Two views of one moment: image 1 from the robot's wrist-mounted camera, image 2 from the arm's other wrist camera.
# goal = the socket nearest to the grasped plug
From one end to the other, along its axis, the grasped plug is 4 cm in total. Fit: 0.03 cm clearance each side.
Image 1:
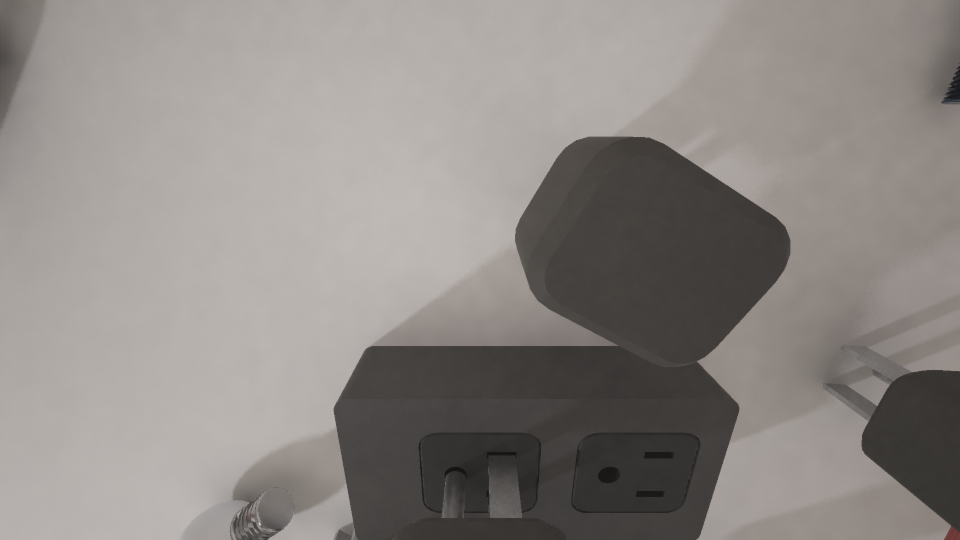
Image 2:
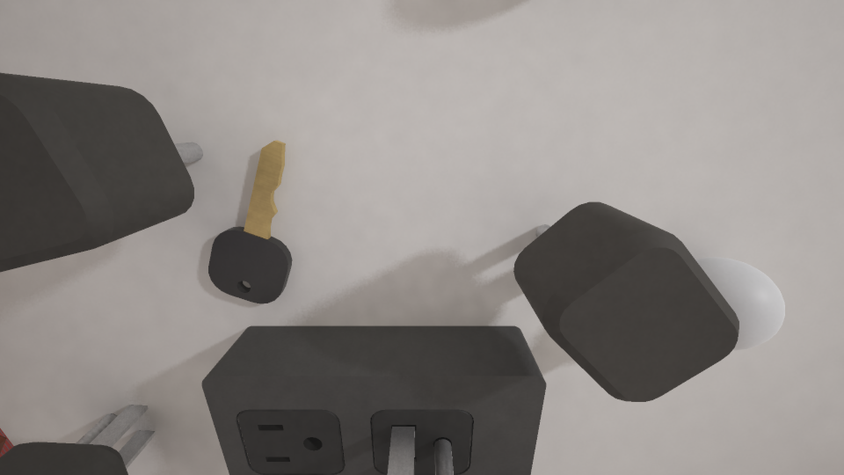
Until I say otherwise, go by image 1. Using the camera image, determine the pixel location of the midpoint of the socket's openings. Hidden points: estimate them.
(479, 475)
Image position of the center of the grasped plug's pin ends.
(479, 476)
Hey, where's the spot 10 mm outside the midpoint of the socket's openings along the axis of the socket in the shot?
(479, 516)
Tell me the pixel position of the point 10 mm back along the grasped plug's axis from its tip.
(479, 517)
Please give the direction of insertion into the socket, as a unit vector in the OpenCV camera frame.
[0.00, -0.35, 0.94]
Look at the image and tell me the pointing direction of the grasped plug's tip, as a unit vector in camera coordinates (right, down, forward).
[0.00, -0.35, 0.94]
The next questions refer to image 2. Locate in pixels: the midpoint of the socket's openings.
(422, 443)
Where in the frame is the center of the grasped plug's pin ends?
(421, 443)
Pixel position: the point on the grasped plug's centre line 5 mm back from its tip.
(421, 461)
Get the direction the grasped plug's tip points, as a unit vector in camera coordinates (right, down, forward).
[0.00, -0.35, 0.94]
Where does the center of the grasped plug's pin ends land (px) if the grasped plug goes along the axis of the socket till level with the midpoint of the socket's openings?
(421, 443)
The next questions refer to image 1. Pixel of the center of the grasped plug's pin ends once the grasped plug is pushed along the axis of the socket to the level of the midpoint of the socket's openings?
(479, 476)
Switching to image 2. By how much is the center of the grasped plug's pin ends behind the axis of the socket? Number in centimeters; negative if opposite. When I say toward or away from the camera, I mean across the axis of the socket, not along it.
-0.03
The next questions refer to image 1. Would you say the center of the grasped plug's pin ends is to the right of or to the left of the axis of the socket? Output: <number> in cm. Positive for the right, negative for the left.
0.00
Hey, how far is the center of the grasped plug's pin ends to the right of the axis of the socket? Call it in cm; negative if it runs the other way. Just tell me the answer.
0.00
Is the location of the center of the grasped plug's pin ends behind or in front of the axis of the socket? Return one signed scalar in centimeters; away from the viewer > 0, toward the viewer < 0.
+0.03
